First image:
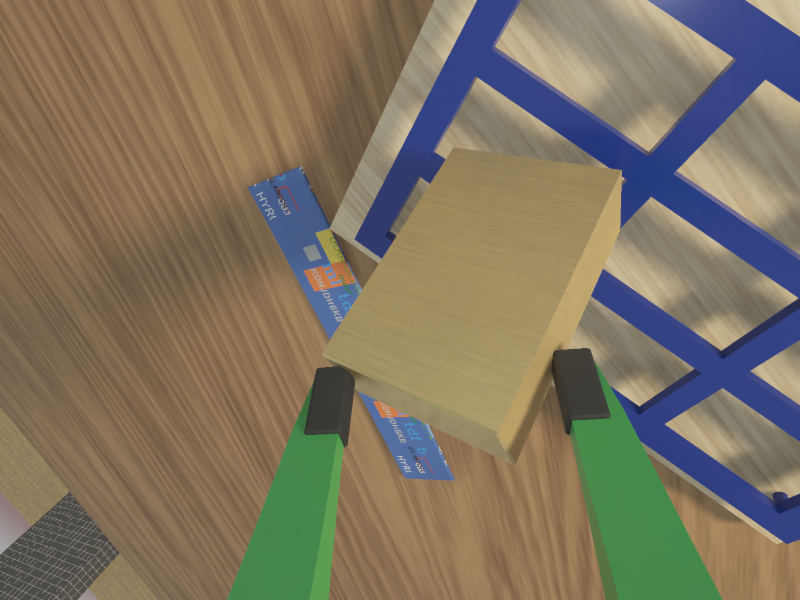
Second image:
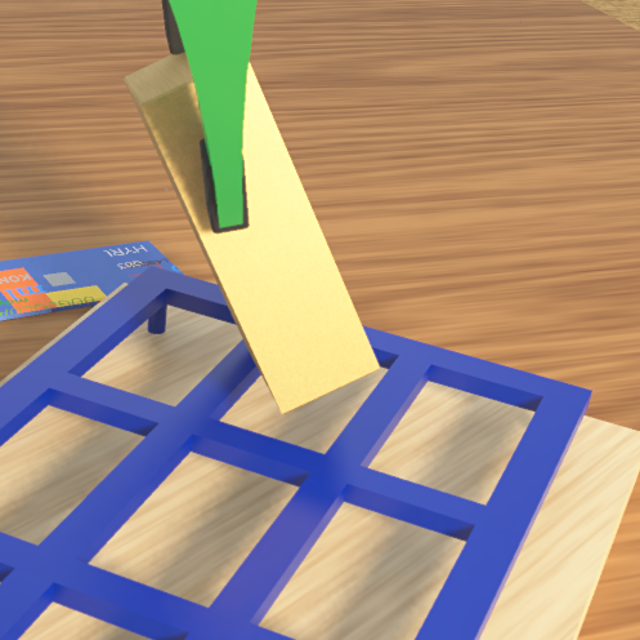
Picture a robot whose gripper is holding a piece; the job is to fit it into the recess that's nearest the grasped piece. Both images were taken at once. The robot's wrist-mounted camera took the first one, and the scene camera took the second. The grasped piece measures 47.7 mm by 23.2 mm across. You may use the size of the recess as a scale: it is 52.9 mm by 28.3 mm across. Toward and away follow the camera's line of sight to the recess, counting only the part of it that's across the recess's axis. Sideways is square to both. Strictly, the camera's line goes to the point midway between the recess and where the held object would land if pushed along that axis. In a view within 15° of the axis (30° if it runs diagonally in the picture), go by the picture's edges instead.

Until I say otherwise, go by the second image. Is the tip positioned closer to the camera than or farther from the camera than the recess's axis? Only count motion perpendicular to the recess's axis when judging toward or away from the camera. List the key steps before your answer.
The second image: tip at (310, 360), recess at (308, 384)
The first image: tip at (535, 186), recess at (522, 167)
Let g be the gap along the axis, d the offset away from the second image's camera, and s the offset to the right in the second image
s ≈ -0.4 mm
In the second image it looks 5.7 mm out along the axis: 0.87 g + 0.5 d = 5.7
In the first image it looks 6.2 mm across the axis (right is positive): -0.97 d - 0.26 s = 6.2
Solving: g = 10.2 mm, d = -6.3 mm
So: Closer

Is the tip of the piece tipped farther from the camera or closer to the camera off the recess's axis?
Closer

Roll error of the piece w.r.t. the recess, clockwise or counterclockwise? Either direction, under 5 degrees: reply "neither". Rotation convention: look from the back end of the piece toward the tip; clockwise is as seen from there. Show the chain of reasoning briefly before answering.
Across its tip, its midline runs from (266, 380) to (353, 339)
Matched to the recess, that would run from (269, 368) to (352, 351)
So it's rolled about 34° counterclockwise
So: Counterclockwise

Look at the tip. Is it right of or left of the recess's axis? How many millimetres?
0.4 mm left

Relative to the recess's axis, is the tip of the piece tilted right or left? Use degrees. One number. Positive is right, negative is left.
30

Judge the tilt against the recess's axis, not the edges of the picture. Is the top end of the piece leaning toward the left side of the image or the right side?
Left side
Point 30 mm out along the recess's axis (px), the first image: (498, 204)
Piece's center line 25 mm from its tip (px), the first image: (499, 253)
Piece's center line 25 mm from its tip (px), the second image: (267, 264)
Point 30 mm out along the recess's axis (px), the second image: (324, 270)
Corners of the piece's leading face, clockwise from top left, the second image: (250, 350), (332, 312), (378, 370), (284, 414)
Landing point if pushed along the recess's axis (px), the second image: (304, 397)
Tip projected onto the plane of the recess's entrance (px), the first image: (542, 175)

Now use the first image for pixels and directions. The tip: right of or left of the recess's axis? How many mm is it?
6.3 mm right

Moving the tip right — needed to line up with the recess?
No
